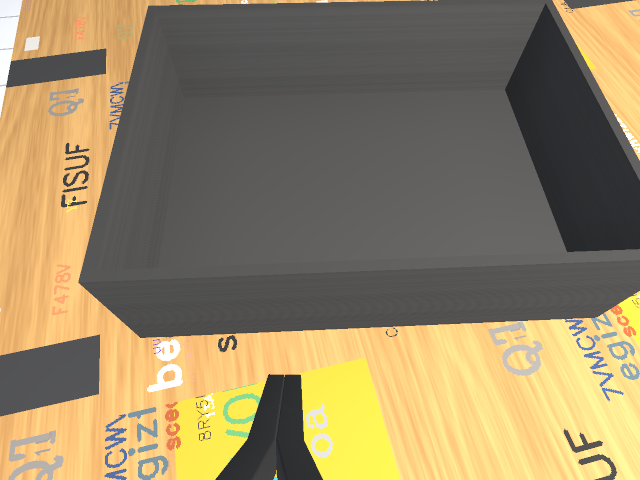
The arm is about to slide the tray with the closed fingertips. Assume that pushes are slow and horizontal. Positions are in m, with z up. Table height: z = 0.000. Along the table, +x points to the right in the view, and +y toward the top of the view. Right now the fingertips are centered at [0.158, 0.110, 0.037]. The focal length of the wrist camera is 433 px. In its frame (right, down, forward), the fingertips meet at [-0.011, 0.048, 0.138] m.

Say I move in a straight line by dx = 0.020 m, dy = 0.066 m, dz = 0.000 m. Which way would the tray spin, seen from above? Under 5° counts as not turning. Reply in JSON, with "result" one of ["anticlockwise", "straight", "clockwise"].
{"result": "straight"}

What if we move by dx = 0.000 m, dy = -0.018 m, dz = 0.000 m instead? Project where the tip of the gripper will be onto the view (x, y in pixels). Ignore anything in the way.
[282, 452]

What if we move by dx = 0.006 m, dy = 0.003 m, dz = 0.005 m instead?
[303, 376]

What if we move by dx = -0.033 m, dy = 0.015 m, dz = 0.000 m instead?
[186, 344]

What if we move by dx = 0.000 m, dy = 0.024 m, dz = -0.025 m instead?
[290, 340]

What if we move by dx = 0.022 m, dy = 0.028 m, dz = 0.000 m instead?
[351, 307]
